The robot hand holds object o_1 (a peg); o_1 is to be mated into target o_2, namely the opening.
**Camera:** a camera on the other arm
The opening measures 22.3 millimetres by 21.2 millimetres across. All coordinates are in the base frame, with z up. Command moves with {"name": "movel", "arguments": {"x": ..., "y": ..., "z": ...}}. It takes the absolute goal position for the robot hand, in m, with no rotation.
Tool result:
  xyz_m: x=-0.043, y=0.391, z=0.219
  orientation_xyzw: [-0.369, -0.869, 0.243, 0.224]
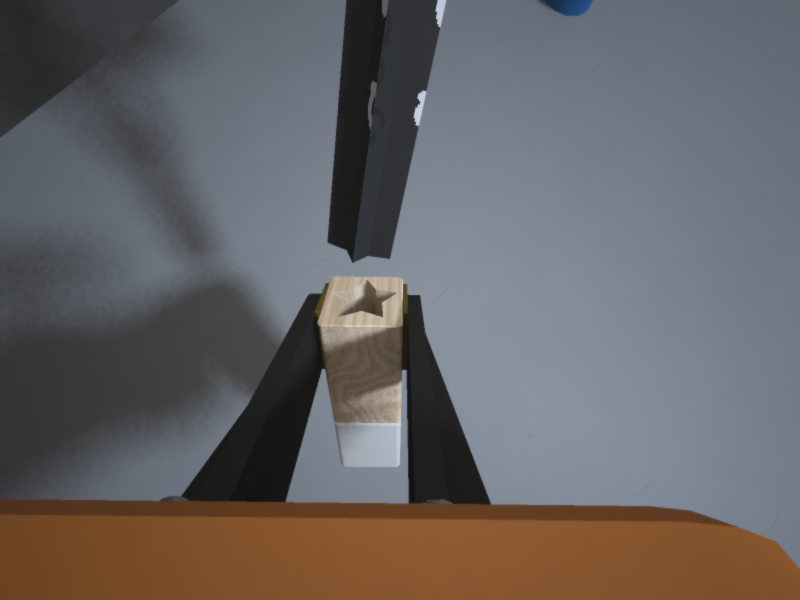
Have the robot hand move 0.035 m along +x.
{"name": "movel", "arguments": {"x": -0.008, "y": 0.391, "z": 0.219}}
